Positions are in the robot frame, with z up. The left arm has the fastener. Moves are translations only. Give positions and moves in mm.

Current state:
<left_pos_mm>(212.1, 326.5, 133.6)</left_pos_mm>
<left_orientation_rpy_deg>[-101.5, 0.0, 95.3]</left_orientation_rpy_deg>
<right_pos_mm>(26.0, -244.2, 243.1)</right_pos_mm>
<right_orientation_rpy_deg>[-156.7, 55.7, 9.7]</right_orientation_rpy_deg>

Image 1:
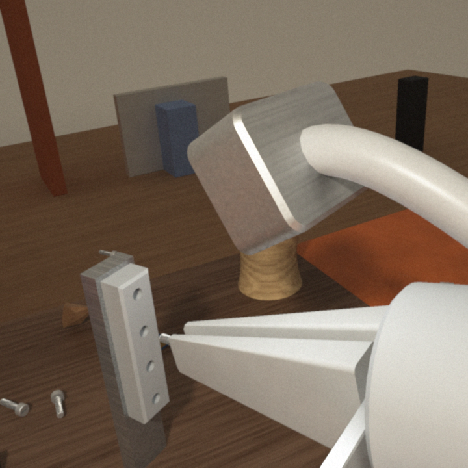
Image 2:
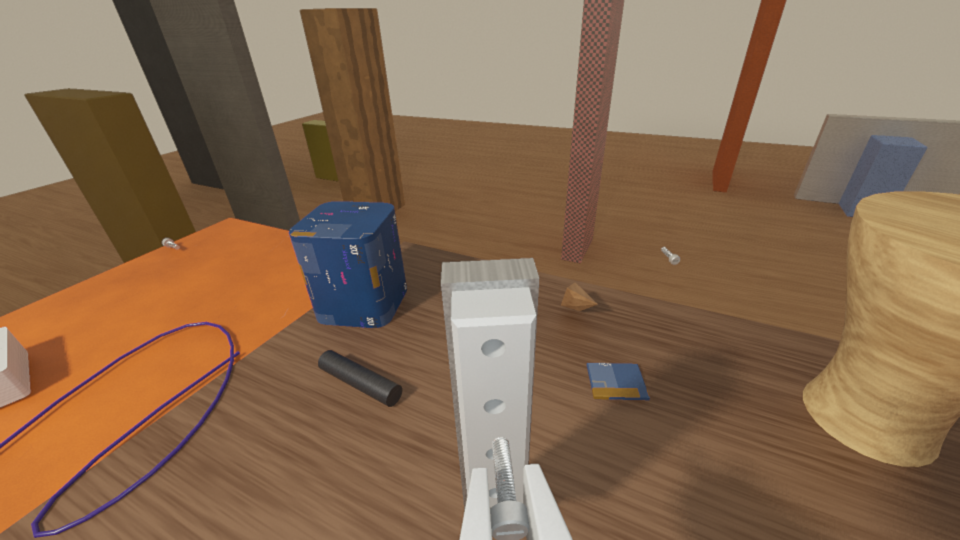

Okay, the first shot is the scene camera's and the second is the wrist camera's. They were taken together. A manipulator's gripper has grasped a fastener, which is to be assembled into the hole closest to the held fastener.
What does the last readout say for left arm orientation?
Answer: [-101.5, 0.0, 95.3]
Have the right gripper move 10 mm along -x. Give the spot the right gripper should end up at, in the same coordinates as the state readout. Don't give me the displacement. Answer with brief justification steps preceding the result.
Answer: Now at (26.0, -244.2, 243.1)
Move by (-10.0, 0.0, 0.0)
x: 26.0 - 10.0 = 16.0
y: -244.2 + 0.0 = -244.2
z: 243.1 + 0.0 = 243.1
=> (16.0, -244.2, 243.1)
